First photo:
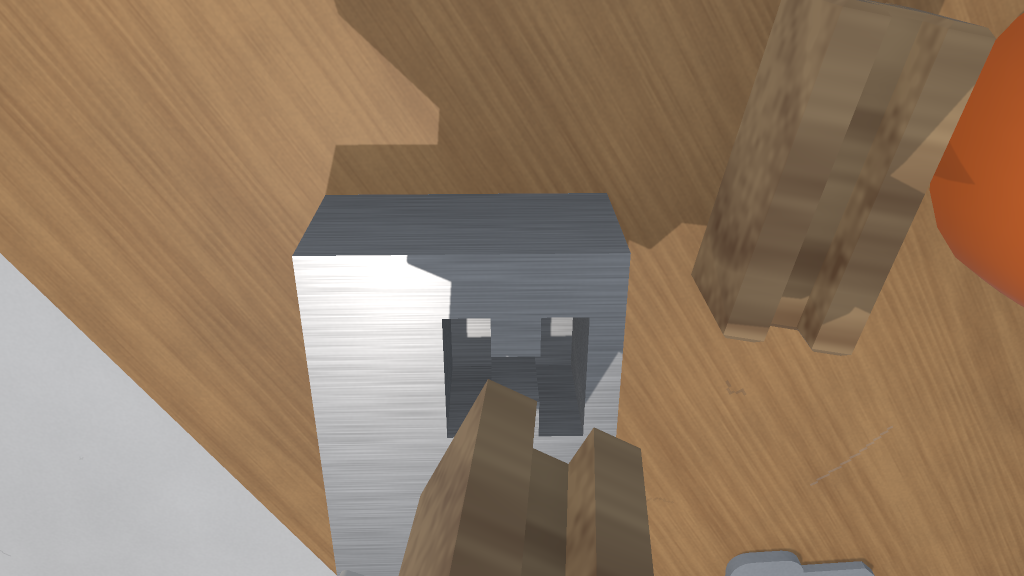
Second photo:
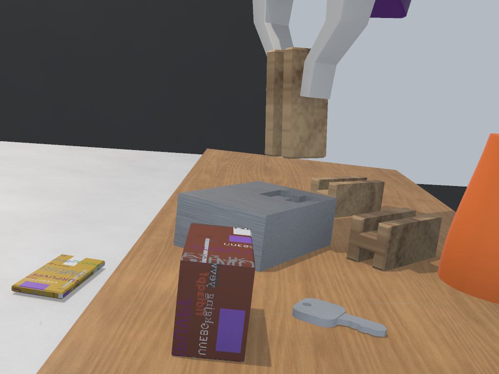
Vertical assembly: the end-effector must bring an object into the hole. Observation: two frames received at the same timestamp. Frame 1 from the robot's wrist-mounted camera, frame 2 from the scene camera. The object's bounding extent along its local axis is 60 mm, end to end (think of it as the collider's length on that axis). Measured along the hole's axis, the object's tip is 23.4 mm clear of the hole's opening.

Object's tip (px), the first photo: [527, 467]
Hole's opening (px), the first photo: [515, 379]
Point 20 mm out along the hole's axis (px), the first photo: [519, 450]
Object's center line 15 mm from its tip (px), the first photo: [520, 539]
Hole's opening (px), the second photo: [288, 196]
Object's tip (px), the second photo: [295, 156]
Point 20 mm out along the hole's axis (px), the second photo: [293, 162]
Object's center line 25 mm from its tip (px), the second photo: [296, 113]
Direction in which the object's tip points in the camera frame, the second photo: [-0.02, 0.99, 0.12]
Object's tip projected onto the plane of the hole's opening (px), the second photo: [290, 196]
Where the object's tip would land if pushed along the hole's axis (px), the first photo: [521, 382]
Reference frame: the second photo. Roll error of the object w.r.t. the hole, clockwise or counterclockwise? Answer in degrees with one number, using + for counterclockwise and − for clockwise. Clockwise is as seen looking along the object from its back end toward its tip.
-26
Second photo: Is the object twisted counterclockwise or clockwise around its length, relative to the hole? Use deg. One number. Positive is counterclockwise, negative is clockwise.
-26
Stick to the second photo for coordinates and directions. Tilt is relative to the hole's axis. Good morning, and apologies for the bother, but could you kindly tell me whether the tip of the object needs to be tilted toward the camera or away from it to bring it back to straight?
Away
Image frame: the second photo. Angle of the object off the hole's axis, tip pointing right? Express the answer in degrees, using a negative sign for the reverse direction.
6
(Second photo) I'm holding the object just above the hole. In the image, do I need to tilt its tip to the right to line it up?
No
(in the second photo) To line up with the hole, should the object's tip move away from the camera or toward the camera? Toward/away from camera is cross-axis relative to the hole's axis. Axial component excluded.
Away
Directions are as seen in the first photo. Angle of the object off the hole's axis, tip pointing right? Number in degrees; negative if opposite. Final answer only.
6
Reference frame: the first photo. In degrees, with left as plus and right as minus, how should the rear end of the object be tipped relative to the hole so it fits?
-6°
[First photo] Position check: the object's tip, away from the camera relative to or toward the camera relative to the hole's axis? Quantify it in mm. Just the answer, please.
Away, 0.5 mm
